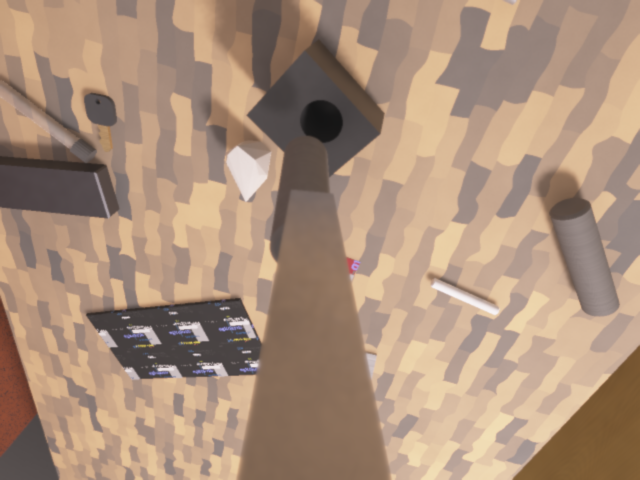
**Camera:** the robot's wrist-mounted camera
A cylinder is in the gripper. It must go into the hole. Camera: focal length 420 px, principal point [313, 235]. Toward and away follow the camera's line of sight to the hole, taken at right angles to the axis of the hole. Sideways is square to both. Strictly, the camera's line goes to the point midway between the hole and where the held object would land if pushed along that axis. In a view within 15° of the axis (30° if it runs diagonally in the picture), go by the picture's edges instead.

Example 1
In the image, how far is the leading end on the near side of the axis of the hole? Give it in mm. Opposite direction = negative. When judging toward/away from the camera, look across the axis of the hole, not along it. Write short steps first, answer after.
Leading end at [305, 155], hole at [321, 122]
Gap along the axis ≈ 24.9 mm
Pushed straight in, it lands at [314, 139]
Its miss has a component of 18.1 px to the far side
Scale that way ≈ 1.69 px/mm
Offset = 18.1 / 1.69 = 10.7 mm
Final answer: -10.7

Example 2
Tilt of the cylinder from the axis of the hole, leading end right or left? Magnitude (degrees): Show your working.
Leading end at [305, 155]
30 mm back along its center line: [304, 180]
If it were straight, that would be at [291, 179]
The difference has a component of 11.3 px right
At about 2.17 px/mm, that's 11.3 / 2.17 = 5.2 mm
Its tail end leans asin(5.2 / 30) = 10° that way, so its leading end points left
Final answer: 10° left

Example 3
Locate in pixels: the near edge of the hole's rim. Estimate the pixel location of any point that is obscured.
[332, 103]

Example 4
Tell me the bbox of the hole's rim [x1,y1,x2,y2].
[300, 99, 342, 142]

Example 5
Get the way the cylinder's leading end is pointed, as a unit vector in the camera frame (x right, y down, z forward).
[0.00, -0.54, 0.84]

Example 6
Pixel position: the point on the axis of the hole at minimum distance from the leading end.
[312, 137]
